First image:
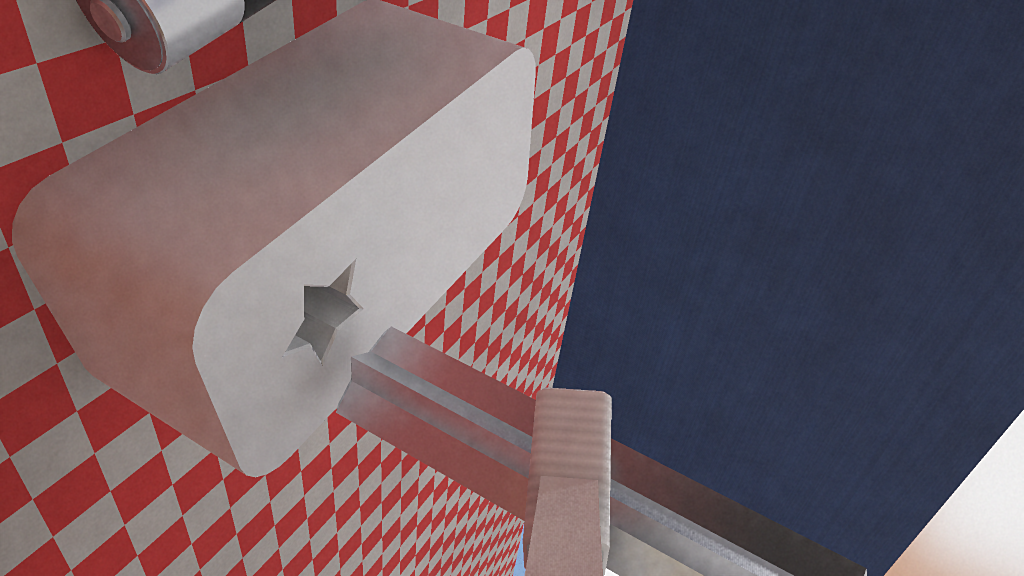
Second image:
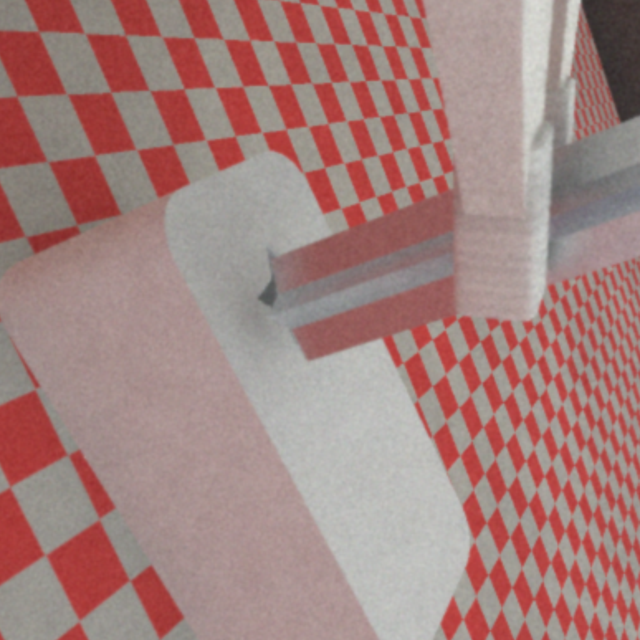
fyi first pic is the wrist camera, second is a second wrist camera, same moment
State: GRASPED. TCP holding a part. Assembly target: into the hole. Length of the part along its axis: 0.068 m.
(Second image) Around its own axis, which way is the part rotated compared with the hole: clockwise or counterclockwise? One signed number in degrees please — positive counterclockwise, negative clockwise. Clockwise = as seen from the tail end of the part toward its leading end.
+5

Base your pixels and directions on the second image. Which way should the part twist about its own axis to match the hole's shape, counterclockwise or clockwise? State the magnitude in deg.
clockwise, 5 deg

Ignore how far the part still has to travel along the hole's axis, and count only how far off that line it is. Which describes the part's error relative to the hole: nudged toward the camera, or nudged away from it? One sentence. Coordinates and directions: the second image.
It's nudged toward the camera.
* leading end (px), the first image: [366, 371]
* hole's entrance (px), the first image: [327, 315]
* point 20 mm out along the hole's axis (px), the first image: [449, 379]
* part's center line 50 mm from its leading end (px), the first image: [696, 551]
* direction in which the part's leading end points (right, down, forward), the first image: [-0.86, -0.39, 0.33]
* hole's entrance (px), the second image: [293, 294]
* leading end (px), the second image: [295, 309]
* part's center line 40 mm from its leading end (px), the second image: [576, 210]
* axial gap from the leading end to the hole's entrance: 5.3 mm
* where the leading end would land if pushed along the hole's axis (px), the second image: [263, 320]
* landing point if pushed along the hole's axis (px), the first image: [337, 355]
